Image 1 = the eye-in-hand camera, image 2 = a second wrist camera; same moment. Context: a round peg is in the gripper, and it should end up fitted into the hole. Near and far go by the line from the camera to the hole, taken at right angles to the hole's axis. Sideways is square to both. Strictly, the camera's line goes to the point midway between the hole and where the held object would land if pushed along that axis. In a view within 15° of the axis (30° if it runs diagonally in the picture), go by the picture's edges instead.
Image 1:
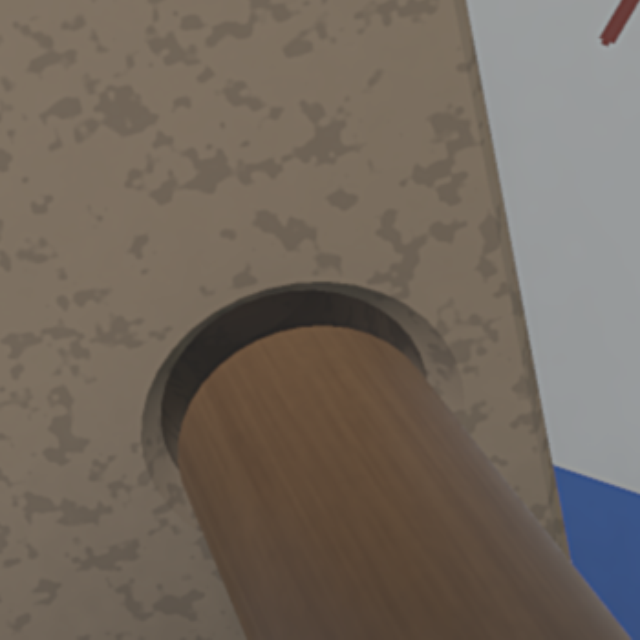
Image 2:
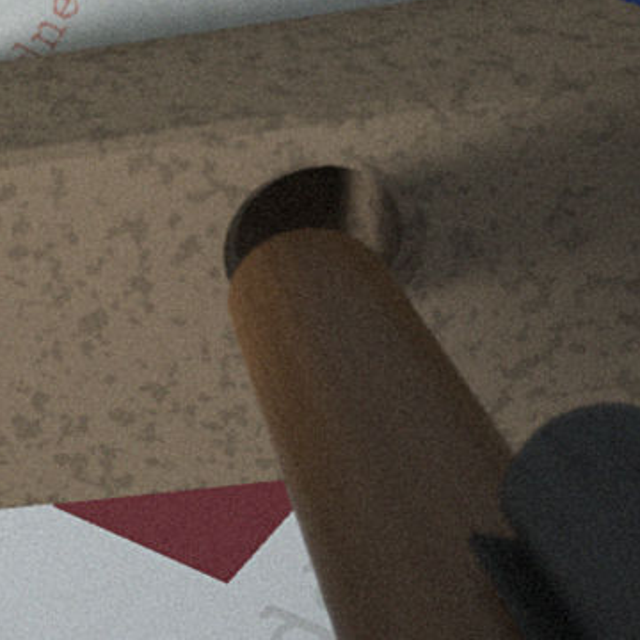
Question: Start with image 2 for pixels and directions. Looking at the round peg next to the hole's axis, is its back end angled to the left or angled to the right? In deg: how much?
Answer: Left, 1°

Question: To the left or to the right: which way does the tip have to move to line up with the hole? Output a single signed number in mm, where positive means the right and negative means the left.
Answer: 4.3

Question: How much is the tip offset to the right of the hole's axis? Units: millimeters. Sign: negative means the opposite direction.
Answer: -4.3

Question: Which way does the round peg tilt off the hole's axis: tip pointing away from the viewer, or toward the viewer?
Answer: Away

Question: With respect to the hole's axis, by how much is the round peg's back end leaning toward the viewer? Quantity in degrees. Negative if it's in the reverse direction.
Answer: 3

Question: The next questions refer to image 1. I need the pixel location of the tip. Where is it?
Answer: [308, 444]

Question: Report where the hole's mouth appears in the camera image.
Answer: [302, 423]

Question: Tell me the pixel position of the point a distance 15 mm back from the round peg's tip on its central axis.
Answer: [406, 611]

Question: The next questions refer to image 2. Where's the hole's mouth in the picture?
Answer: [324, 248]

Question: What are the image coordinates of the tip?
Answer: [309, 299]

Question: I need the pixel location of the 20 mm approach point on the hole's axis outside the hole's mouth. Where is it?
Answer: [404, 376]

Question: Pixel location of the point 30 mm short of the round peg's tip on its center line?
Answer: [437, 556]

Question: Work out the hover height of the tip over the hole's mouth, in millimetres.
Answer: 7.0 mm

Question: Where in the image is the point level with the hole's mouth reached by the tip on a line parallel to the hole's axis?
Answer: [288, 260]

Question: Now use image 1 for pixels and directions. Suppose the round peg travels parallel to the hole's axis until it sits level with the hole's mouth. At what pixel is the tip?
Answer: [276, 379]
